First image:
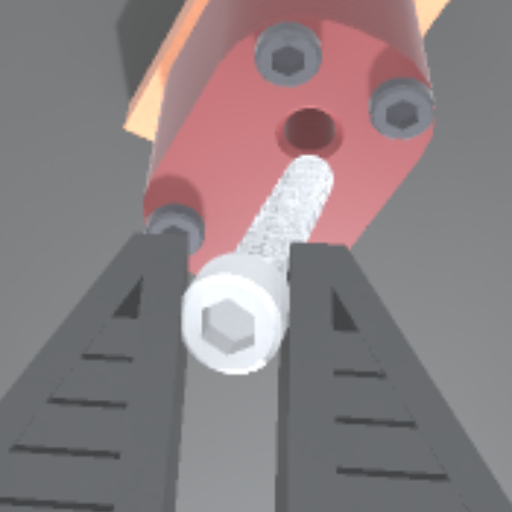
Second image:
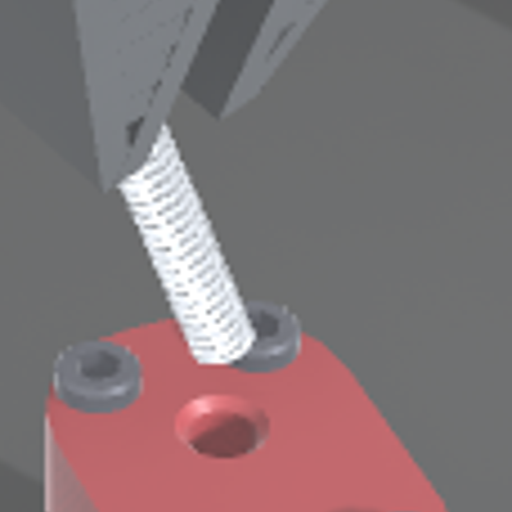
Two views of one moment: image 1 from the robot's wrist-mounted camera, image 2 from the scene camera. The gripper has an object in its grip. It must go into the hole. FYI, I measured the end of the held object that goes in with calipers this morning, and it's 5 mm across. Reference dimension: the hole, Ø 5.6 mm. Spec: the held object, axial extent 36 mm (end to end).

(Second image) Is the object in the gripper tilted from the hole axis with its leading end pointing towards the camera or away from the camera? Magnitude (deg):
towards, 3°
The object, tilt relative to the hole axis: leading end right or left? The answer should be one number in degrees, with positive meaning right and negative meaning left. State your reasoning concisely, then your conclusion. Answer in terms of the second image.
Leading end at (224, 345)
10 mm back along its center line: (179, 240)
If it were straight, that would be at (229, 239)
The difference has a component of 49.5 px left
At about 13.68 px/mm, that's 49.5 / 13.68 = 3.6 mm
Its back end leans asin(3.6 / 10) = 21° that way, so its leading end points right
=> 21
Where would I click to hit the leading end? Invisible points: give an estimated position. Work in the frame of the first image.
(310, 177)
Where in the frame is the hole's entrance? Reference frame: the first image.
(309, 134)
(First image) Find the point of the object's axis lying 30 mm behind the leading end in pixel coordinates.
(246, 293)
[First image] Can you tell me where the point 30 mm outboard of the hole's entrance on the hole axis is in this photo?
(313, 332)
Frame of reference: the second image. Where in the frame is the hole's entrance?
(222, 426)
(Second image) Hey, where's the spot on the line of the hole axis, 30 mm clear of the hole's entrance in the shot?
(237, 102)
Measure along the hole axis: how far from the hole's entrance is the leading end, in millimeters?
7.9 mm
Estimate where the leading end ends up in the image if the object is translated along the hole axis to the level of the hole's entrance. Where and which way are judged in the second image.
(220, 426)
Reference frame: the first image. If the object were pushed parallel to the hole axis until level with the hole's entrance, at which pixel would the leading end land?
(309, 133)
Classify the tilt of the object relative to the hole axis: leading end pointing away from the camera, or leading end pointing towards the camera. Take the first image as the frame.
away
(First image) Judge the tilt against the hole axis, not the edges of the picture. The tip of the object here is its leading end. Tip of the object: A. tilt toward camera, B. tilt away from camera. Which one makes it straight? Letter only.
A
